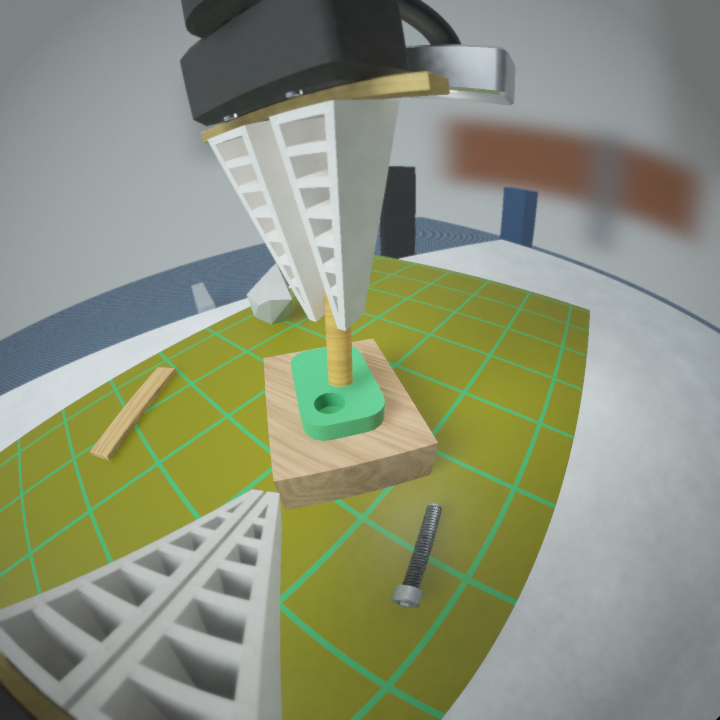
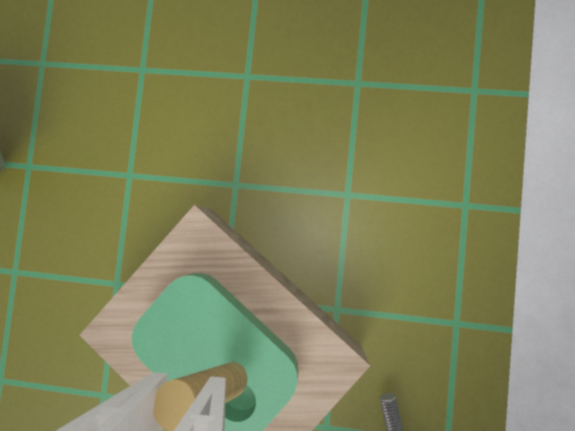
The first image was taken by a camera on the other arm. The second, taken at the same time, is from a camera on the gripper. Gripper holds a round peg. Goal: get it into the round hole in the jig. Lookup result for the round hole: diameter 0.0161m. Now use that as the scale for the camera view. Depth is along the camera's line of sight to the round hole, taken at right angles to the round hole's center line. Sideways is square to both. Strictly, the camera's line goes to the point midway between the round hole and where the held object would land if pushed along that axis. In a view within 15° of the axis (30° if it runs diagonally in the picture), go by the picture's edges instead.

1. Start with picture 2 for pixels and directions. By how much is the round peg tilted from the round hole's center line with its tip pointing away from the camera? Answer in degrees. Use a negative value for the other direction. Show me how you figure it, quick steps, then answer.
Tip at (232, 379)
30 mm back along its center line: (197, 394)
If it were straight, that would be at (209, 419)
The difference has a component of 14.1 px toward the camera
At about 3.24 px/mm, that's 14.1 / 3.24 = 4.4 mm
Its back end leans asin(4.4 / 30) = 8° that way, so its tip points away from the camera
So: 8

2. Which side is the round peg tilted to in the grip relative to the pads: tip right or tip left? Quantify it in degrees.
Right, 8 degrees

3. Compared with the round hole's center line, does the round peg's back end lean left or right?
Left

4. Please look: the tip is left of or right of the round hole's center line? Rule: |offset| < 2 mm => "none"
Left

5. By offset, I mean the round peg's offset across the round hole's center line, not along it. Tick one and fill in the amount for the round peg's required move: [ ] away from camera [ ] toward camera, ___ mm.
Away from camera, 9.8 mm

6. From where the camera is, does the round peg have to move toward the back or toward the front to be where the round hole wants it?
back
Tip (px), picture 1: (340, 381)
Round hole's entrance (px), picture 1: (329, 402)
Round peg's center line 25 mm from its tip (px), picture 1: (338, 335)
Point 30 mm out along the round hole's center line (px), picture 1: (323, 353)
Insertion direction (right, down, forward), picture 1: [0.05, 0.83, 0.55]
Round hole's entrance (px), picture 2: (236, 401)
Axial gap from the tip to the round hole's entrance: 5.7 mm
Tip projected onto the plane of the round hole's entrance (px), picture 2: (235, 373)
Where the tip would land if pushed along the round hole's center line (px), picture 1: (341, 390)
